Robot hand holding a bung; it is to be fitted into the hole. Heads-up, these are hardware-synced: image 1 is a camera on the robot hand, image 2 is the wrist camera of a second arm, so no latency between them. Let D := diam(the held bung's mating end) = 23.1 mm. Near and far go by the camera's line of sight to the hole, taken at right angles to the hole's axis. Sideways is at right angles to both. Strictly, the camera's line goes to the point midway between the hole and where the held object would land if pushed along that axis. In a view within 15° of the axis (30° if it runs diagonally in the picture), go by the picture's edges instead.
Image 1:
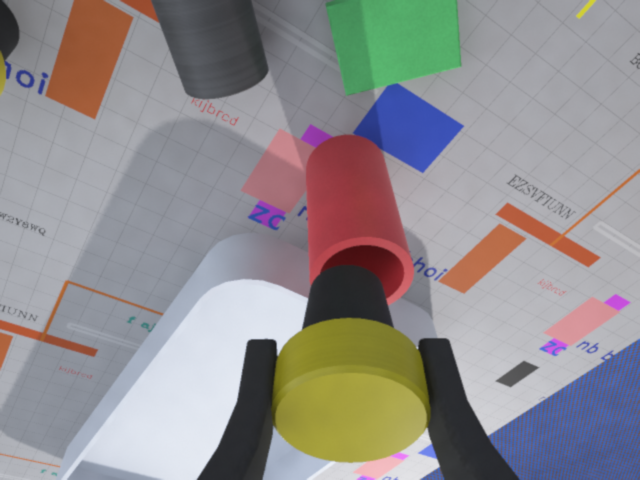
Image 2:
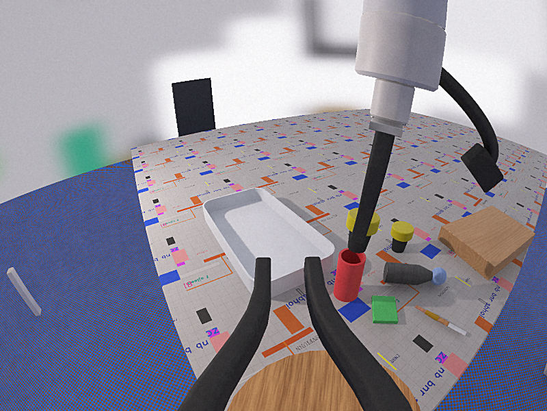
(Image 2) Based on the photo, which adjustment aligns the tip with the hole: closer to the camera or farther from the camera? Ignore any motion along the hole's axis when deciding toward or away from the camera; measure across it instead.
Closer
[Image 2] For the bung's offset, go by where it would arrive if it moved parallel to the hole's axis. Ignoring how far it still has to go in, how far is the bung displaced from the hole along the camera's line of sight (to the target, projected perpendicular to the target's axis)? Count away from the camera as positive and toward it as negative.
+4.7 mm
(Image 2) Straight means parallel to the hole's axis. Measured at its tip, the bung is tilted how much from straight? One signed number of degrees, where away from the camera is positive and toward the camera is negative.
-3.3°
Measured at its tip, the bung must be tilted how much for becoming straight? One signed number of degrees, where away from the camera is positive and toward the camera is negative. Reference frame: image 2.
+3.3°
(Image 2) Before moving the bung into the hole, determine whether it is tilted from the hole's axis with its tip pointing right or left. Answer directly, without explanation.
Left
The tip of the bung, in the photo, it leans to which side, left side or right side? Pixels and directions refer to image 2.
left
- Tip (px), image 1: [346, 293]
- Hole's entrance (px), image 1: [361, 277]
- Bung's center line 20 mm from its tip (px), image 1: [348, 352]
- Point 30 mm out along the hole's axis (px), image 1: [375, 366]
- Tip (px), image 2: [356, 247]
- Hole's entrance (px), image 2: [352, 256]
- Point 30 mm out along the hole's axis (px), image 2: [356, 232]
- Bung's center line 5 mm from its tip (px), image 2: [357, 243]
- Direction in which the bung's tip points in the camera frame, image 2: [-0.04, 0.89, 0.46]
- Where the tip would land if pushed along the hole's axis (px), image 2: [355, 253]
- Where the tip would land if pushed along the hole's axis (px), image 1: [344, 271]
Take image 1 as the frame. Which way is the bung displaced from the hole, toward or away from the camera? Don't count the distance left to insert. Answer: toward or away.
toward
